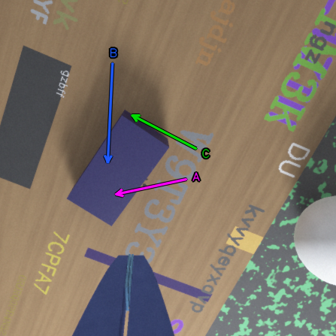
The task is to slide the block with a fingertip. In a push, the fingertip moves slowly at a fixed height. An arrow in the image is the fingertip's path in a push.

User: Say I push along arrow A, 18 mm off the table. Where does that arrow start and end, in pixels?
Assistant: From [186, 179] to [116, 194]

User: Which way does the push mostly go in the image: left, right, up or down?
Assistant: left

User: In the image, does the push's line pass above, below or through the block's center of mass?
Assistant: Below it

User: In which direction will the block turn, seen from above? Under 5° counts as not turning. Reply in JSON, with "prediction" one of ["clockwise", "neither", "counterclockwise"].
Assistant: {"prediction": "clockwise"}
